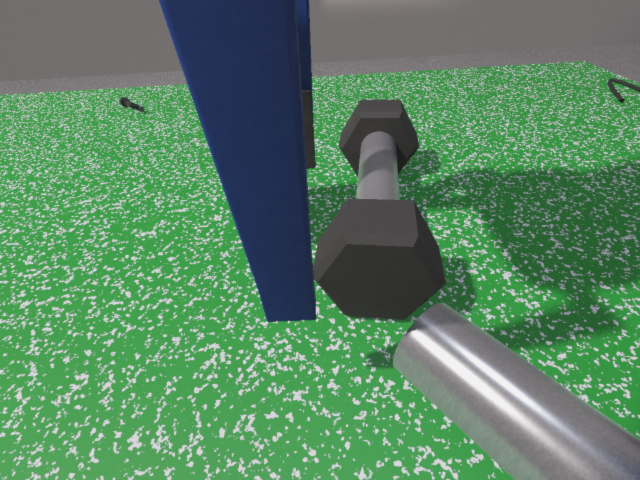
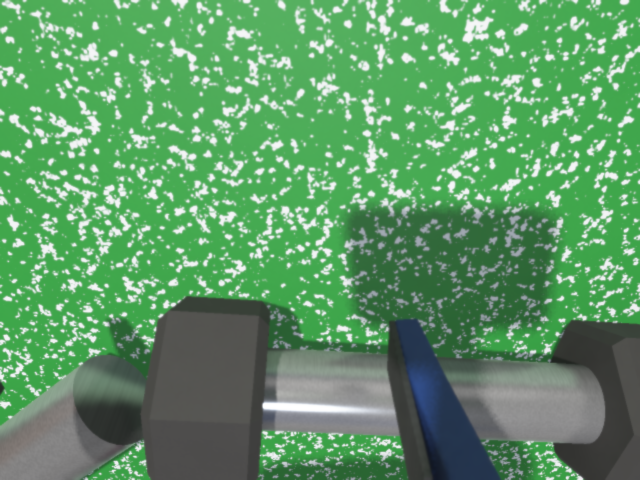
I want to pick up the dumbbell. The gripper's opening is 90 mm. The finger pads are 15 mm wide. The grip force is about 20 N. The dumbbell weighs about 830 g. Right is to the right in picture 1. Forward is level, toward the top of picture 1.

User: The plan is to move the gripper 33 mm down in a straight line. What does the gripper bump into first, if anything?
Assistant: Nothing
